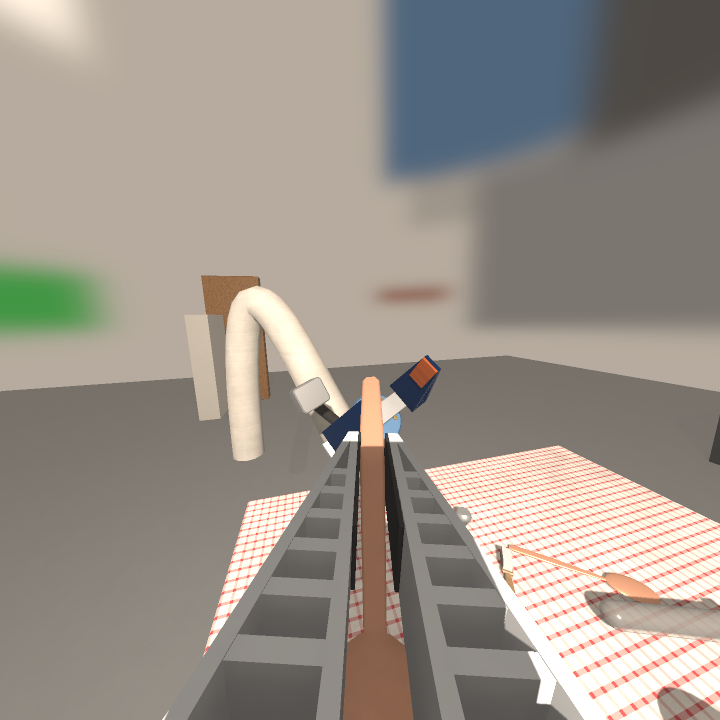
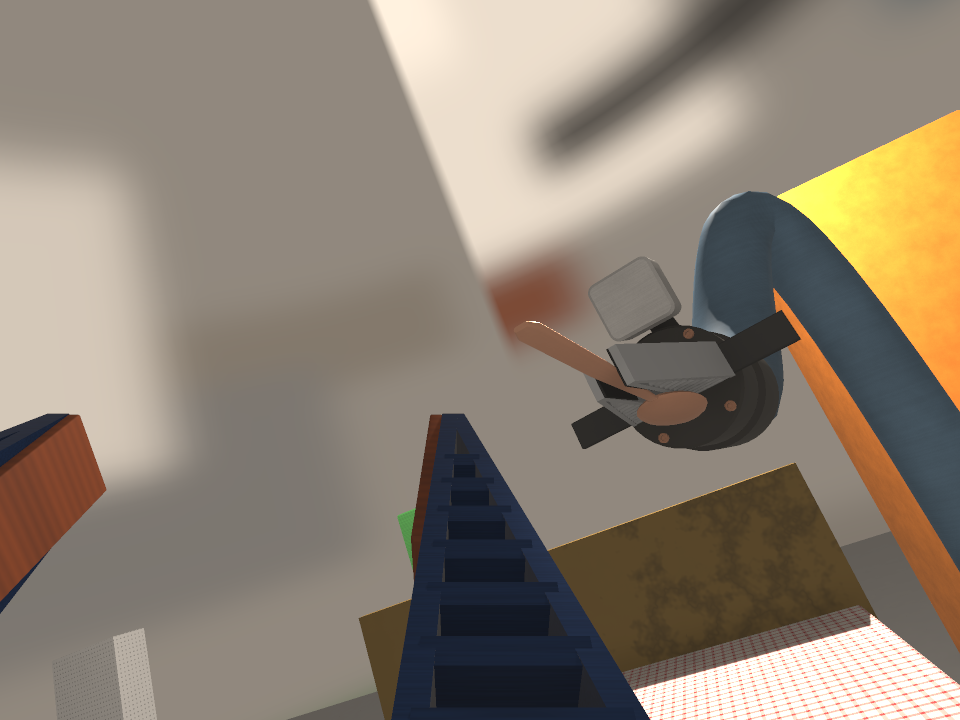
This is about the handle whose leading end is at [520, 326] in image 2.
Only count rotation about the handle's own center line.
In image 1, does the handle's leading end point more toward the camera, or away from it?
Away
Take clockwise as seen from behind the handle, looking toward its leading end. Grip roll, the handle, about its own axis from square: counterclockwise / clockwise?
Counterclockwise
